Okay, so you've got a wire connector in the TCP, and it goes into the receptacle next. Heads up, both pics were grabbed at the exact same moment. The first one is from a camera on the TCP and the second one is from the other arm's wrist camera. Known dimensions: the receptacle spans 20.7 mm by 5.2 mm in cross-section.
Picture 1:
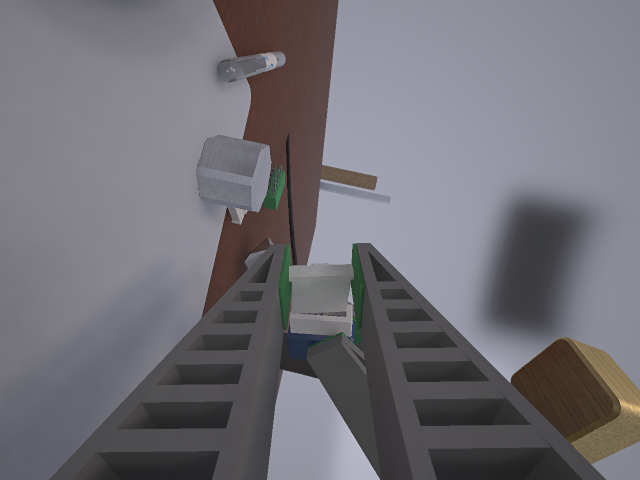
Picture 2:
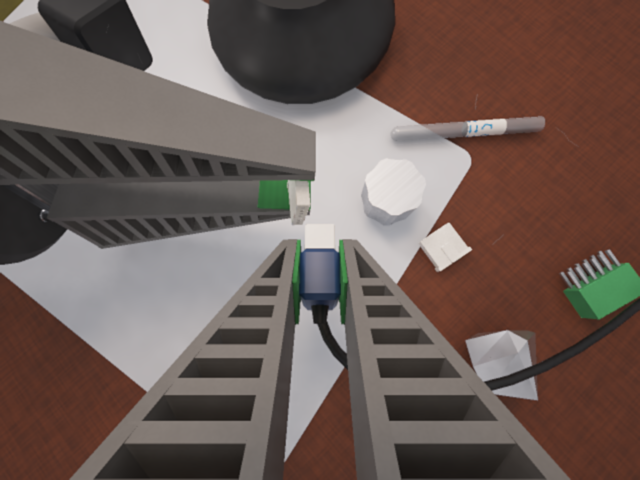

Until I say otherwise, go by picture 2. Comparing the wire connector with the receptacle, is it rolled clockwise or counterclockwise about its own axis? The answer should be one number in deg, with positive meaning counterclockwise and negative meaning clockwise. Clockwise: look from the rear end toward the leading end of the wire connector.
11
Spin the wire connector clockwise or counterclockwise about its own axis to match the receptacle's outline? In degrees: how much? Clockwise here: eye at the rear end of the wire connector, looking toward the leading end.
clockwise, 11°
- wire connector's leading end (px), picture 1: [318, 307]
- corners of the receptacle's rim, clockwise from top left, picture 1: [298, 304], [346, 307], [346, 316], [296, 313]
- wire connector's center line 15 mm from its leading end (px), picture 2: [297, 182]
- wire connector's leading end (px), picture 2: [300, 216]
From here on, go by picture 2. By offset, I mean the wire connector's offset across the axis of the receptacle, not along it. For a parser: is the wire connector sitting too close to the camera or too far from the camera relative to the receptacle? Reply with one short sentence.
It is too far from the camera.
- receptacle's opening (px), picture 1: [321, 310]
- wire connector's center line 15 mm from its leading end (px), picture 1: [320, 279]
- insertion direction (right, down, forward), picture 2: [0.00, 0.93, -0.35]
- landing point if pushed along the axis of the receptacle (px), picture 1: [318, 324]
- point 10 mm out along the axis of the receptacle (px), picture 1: [321, 292]
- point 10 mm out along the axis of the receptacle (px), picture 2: [319, 213]
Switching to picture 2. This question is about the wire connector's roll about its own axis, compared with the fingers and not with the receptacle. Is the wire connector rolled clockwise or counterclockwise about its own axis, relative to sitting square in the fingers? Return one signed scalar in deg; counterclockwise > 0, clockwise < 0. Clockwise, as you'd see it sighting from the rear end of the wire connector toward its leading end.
5
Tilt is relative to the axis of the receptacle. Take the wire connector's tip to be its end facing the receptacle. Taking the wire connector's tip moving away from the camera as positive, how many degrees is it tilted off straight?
3°
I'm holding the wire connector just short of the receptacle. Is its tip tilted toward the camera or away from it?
Away from the camera.
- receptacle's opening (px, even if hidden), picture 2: [319, 237]
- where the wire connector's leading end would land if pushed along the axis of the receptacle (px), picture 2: [299, 237]
